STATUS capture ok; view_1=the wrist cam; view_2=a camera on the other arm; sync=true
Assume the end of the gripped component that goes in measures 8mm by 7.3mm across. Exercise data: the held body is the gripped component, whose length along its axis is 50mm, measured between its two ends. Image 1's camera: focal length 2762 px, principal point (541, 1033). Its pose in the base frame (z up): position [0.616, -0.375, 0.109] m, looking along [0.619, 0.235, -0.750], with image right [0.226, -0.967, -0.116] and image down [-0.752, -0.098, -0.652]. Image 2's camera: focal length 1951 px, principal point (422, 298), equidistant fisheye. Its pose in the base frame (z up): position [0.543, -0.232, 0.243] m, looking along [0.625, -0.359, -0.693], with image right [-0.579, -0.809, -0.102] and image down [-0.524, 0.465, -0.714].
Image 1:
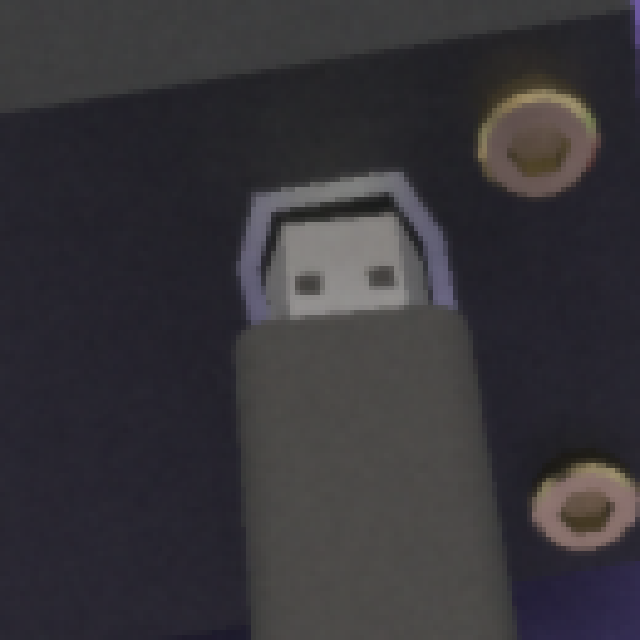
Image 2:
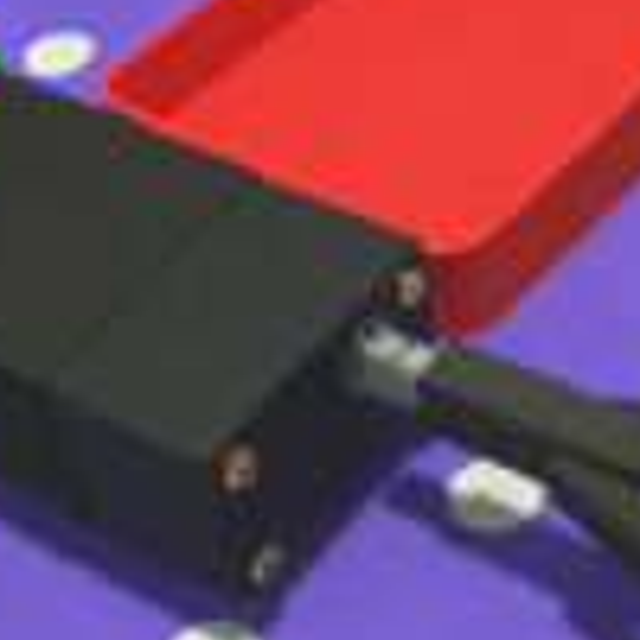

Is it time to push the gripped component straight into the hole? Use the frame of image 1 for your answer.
No. Turn the gripped component 4.3 degrees counterclockwise, as seen from its rear end. Then slide it straight in.
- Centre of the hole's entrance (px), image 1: (343, 268)
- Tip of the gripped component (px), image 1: (345, 280)
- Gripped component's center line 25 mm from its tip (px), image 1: (379, 593)
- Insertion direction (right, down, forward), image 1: [-0.11, -0.74, 0.66]
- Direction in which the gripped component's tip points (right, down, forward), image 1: [-0.11, -0.74, 0.66]
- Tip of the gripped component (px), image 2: (374, 356)
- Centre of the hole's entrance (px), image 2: (369, 354)
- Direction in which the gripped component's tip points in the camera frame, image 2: [-0.81, -0.34, 0.47]
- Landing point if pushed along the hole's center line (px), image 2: (369, 354)
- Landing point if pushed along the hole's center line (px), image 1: (344, 268)
